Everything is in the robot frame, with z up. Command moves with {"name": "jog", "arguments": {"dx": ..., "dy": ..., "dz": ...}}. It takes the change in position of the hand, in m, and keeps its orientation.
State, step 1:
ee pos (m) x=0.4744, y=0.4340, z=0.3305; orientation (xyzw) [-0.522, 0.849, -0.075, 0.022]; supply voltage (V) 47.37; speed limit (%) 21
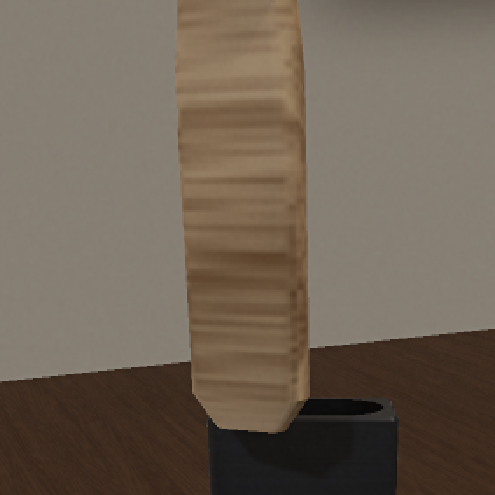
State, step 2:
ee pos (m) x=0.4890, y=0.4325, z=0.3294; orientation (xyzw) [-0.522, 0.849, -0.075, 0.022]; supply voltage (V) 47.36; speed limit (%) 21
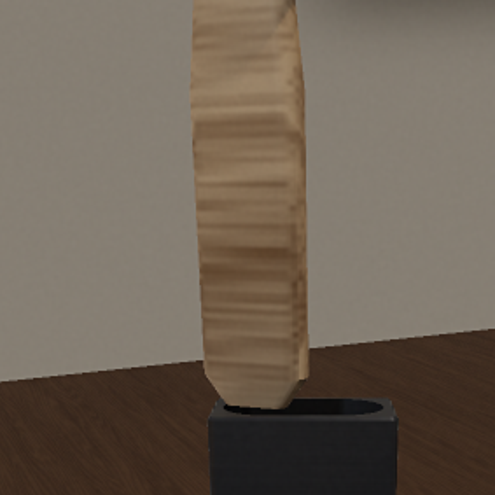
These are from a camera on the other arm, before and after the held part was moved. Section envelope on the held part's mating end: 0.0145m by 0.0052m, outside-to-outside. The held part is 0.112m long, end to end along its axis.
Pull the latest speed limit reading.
21%
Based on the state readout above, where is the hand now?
x=0.4890, y=0.4325, z=0.3294
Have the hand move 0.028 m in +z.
{"name": "jog", "arguments": {"dx": 0.0000, "dy": 0.0000, "dz": 0.0280}}
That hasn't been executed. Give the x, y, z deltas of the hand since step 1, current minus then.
x=0.0146, y=-0.0015, z=-0.0011
